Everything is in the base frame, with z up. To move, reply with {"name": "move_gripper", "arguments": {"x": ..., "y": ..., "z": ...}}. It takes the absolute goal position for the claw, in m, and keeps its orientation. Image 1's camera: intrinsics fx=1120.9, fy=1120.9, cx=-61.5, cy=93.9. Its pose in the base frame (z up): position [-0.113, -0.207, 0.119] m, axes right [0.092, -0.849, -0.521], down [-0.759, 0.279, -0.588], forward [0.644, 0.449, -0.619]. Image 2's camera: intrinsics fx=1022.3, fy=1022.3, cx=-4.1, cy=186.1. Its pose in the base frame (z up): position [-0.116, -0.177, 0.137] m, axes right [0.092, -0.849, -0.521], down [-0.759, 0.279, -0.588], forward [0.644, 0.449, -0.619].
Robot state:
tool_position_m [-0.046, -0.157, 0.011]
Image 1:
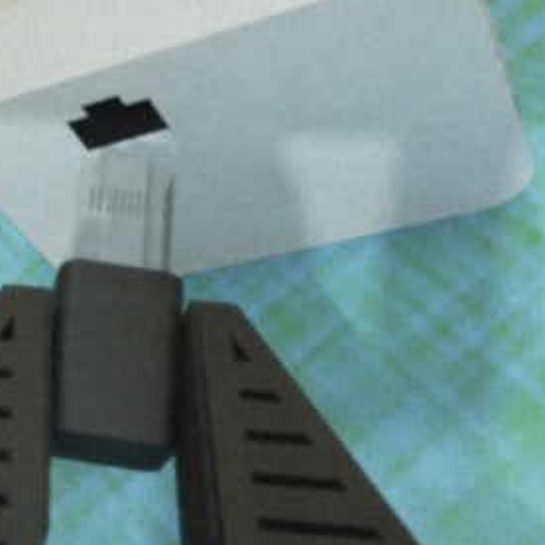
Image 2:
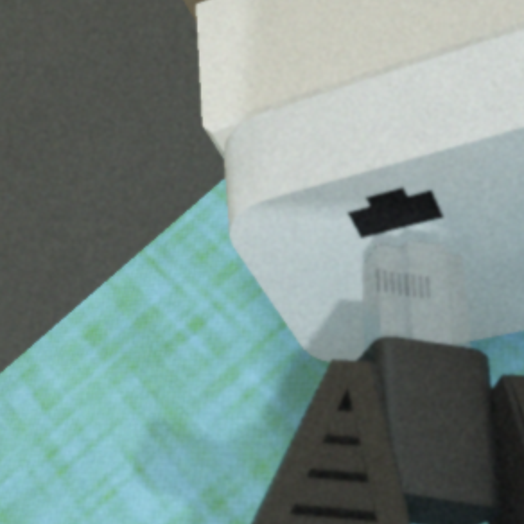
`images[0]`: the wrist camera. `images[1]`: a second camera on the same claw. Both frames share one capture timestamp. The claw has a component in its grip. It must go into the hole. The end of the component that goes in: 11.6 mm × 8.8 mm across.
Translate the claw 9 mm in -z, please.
{"name": "move_gripper", "arguments": {"x": -0.046, "y": -0.157, "z": 0.002}}
